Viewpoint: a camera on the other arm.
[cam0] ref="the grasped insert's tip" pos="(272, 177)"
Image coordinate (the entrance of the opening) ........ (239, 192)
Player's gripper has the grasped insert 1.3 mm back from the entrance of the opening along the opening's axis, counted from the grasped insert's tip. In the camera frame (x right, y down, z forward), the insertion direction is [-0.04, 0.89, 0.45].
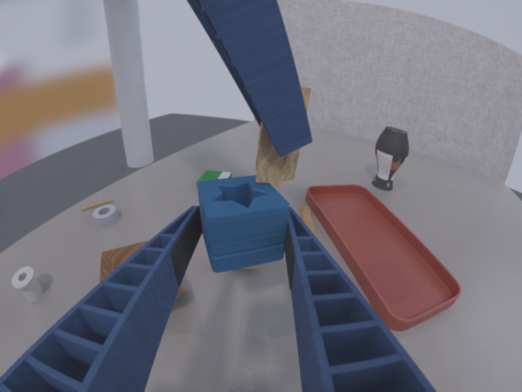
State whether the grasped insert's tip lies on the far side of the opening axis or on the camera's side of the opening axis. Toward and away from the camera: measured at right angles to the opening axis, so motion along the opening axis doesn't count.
Far side
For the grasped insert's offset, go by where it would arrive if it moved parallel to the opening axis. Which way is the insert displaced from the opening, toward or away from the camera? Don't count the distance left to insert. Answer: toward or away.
away
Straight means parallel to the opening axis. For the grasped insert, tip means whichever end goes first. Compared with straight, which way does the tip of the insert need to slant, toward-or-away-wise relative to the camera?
Toward the camera
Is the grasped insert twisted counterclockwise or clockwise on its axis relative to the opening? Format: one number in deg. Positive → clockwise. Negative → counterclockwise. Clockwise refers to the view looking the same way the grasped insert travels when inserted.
0
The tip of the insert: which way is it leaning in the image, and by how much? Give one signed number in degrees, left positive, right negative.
4°
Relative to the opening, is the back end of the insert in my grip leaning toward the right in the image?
Yes
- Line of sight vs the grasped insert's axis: 63°
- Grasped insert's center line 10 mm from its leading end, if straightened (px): (274, 156)
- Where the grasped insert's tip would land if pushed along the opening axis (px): (272, 180)
